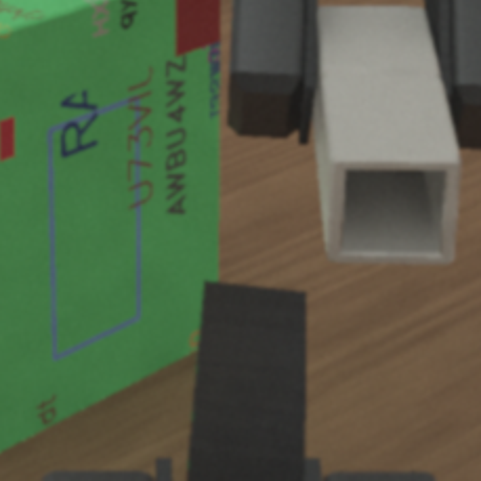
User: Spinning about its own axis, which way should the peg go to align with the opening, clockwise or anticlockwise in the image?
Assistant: It should go anticlockwise.
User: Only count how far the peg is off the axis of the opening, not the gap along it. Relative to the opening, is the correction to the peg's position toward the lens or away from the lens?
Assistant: Away from the lens
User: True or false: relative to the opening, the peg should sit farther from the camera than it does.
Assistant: True
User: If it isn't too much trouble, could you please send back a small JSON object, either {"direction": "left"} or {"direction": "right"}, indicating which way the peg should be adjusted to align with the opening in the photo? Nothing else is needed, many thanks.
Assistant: {"direction": "right"}
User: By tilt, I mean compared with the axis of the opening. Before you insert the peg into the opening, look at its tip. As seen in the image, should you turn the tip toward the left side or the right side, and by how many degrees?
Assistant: The left side, 3 degrees
